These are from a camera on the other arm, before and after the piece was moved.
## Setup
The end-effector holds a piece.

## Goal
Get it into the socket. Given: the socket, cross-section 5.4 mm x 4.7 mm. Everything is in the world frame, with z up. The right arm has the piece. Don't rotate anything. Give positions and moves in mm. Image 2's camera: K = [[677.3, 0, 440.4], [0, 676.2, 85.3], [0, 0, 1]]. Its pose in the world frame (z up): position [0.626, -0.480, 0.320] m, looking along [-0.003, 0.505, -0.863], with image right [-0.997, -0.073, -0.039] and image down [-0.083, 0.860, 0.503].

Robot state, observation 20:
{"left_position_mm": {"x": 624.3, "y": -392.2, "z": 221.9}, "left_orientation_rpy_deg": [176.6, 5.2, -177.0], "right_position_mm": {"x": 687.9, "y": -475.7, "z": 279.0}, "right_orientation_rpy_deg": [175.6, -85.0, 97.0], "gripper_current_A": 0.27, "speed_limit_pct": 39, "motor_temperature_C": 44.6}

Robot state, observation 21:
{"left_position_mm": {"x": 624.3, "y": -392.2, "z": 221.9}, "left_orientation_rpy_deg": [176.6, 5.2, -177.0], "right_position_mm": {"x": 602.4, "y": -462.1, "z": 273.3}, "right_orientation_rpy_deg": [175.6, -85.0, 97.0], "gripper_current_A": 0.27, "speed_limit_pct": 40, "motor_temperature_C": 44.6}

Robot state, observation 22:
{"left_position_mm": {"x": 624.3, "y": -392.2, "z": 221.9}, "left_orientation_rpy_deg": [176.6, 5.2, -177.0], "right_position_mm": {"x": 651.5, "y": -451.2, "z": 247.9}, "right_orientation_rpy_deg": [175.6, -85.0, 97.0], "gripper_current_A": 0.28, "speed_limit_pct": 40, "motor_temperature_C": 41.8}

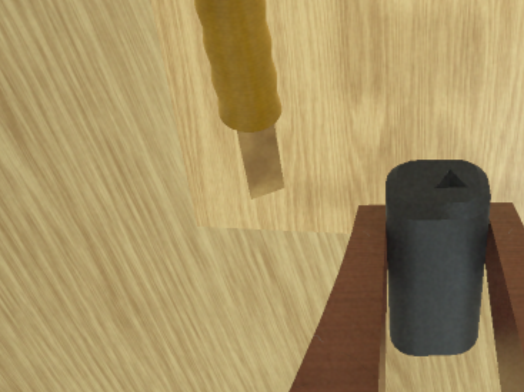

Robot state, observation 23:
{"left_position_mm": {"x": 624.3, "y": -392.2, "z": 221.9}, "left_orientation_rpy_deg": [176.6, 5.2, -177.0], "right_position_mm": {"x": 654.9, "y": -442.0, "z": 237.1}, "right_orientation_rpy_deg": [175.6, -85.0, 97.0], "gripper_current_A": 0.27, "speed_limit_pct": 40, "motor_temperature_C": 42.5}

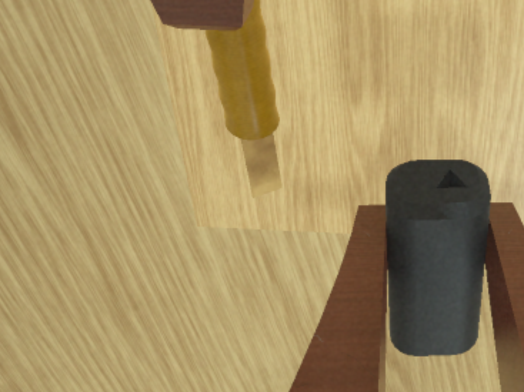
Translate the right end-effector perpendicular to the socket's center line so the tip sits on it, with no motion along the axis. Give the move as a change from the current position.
{"x": -31.0, "y": -1.8, "z": -5.0}

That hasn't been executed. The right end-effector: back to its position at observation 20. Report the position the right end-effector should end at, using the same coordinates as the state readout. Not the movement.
{"x": 687.9, "y": -475.7, "z": 279.0}

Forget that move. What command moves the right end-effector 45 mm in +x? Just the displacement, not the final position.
{"x": 45.0, "y": 0.0, "z": 0.0}
